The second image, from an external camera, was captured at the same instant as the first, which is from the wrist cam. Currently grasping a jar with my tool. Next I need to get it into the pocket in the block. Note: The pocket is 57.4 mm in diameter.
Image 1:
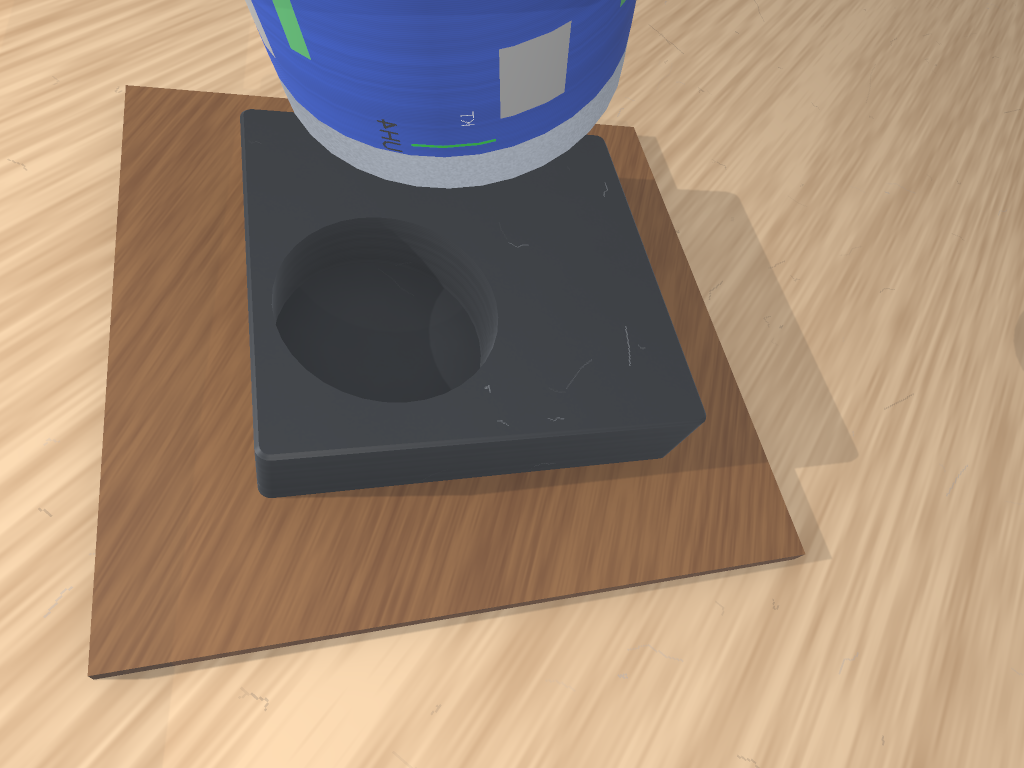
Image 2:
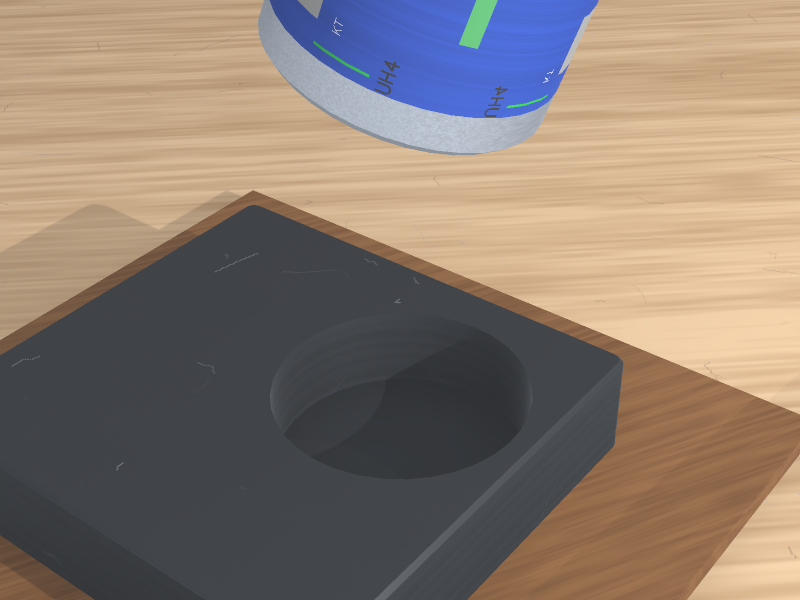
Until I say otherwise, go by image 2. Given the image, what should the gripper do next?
Tilt the jar's tail end 19° left and 5° away from the camera, pivoting on its leading end. Shift the jar 0.8 mm left and 2.0 mm towards the camera. Then push it straight in.
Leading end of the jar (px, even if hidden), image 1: (452, 51)
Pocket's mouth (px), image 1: (390, 303)
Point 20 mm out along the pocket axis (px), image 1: (400, 253)
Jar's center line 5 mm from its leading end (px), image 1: (450, 26)
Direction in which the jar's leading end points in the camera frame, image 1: [0.00, 0.33, 0.94]
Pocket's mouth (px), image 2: (401, 389)
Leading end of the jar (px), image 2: (401, 70)
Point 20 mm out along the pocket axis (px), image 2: (400, 315)
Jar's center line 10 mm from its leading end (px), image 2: (418, 24)
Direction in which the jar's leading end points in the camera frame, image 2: [-0.31, 0.73, 0.61]
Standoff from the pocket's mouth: 75.1 mm
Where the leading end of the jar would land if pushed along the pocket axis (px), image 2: (404, 383)
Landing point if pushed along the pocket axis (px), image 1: (393, 309)
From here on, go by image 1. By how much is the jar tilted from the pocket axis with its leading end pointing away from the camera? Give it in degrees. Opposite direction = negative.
13
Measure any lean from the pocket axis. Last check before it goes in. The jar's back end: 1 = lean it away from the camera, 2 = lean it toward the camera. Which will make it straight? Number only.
1
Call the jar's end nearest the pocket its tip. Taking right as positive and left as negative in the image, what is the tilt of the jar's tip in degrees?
14°
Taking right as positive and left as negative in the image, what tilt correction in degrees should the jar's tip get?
-14°
